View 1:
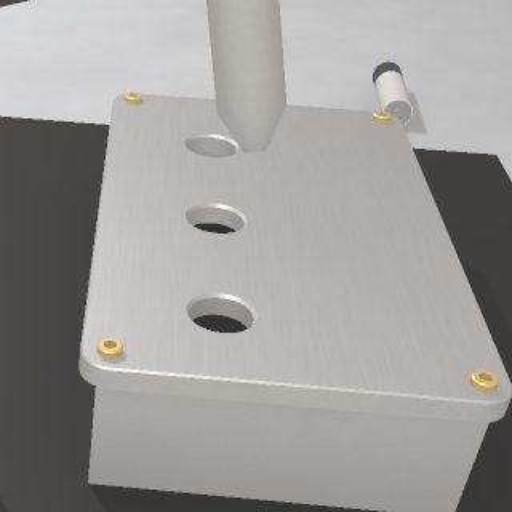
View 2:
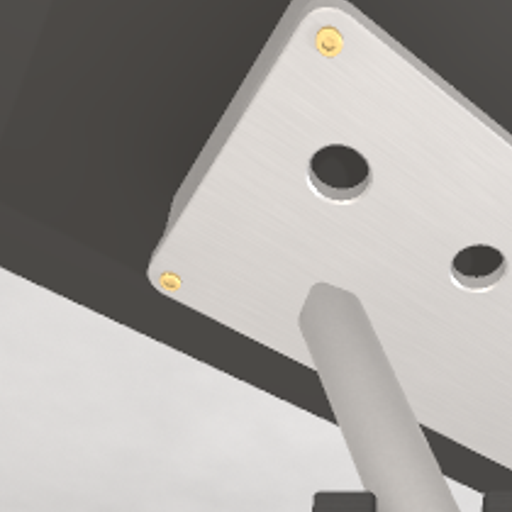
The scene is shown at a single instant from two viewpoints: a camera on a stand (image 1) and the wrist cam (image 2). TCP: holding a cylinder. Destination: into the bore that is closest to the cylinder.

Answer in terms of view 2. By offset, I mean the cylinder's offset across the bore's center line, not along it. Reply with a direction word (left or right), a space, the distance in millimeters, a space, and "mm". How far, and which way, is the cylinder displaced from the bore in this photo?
left 1.8 mm

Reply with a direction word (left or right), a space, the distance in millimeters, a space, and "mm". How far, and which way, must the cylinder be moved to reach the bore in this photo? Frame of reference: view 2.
right 1.8 mm

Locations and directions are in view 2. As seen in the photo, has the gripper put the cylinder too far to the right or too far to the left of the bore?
It has put it too far to the left.

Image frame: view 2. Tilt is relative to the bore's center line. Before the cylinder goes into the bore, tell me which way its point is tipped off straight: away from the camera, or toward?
Away

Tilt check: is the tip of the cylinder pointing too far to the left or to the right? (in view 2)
left

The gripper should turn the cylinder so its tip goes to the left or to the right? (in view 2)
So the tip goes to the right.
